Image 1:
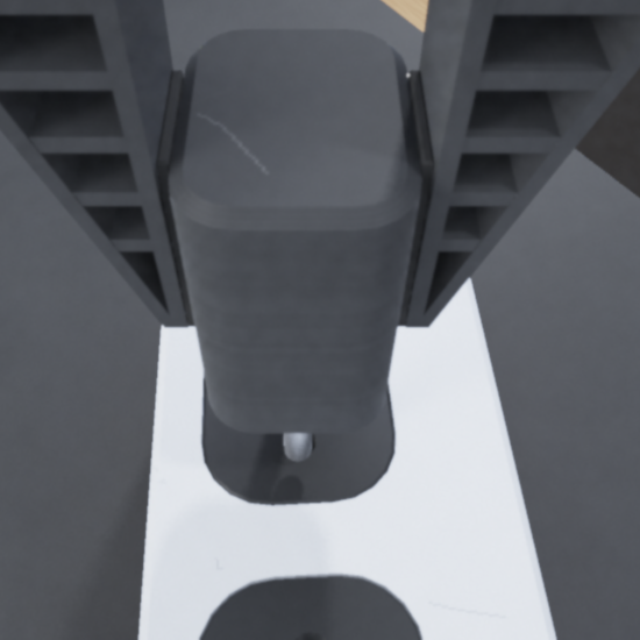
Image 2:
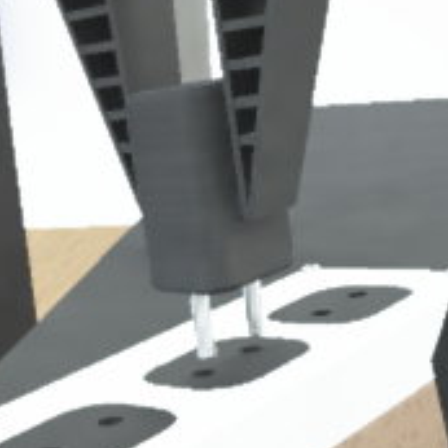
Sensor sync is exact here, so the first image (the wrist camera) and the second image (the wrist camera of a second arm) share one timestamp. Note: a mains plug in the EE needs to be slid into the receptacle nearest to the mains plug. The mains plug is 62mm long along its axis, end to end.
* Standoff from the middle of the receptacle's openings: 3 mm
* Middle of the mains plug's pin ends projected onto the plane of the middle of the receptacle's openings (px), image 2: (234, 357)
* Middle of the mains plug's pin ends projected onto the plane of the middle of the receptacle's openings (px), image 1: (298, 407)
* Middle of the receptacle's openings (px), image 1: (296, 392)
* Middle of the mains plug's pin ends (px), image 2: (232, 345)
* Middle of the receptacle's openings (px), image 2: (227, 361)
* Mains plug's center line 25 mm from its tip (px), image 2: (220, 244)
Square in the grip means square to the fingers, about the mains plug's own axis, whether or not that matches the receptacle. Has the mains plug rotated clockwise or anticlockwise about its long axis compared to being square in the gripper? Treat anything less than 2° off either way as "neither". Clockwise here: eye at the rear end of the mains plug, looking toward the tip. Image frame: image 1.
neither
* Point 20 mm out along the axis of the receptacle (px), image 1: (295, 326)
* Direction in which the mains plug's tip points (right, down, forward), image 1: [0.00, 0.61, 0.79]
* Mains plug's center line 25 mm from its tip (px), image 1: (297, 311)
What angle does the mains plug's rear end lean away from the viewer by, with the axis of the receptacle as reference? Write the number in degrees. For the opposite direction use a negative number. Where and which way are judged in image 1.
0
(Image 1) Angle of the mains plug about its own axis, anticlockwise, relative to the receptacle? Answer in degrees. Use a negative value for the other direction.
-3
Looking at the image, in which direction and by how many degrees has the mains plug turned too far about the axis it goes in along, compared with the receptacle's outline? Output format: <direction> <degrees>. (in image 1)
clockwise 3
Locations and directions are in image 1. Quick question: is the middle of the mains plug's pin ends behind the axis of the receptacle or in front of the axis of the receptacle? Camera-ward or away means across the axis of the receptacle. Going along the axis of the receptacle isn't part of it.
In front
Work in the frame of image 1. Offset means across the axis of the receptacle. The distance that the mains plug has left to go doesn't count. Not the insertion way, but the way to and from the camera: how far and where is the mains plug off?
3 mm too close to the camera
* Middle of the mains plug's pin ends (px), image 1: (298, 399)
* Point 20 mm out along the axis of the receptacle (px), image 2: (217, 280)
